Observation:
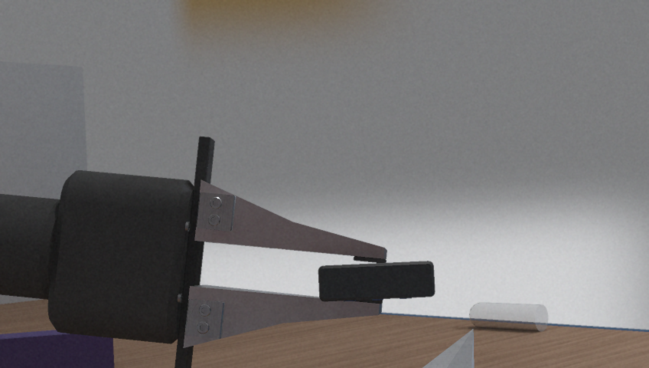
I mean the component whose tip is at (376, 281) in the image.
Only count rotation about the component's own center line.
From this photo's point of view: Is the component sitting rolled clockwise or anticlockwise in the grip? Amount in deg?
anticlockwise, 8.0 degrees
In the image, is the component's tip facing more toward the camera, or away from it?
toward
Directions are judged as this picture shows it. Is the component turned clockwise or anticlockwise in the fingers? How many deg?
anticlockwise, 8.0 degrees
